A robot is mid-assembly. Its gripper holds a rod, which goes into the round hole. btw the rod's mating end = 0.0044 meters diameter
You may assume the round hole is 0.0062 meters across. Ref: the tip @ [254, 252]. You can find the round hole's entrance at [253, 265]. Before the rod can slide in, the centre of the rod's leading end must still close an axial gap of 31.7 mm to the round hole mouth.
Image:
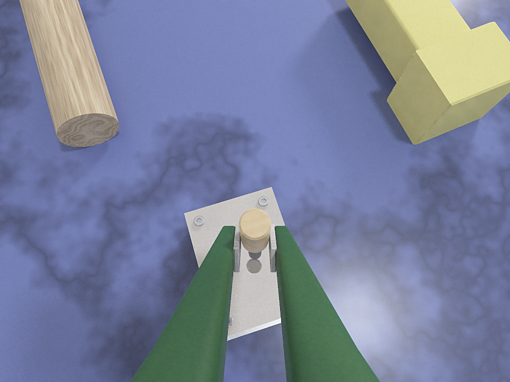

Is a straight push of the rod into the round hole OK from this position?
Yes. It's lined up and straight, so push it straight in.

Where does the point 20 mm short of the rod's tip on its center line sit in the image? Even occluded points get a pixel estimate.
[254, 241]

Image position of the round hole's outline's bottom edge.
[253, 273]

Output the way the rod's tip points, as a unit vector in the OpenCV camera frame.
[0.00, 0.31, 0.95]

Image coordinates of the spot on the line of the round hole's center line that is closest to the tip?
[253, 253]

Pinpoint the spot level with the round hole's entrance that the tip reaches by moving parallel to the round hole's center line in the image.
[254, 265]

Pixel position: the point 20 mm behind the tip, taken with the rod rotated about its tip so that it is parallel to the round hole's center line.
[254, 241]

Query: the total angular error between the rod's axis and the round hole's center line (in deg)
0
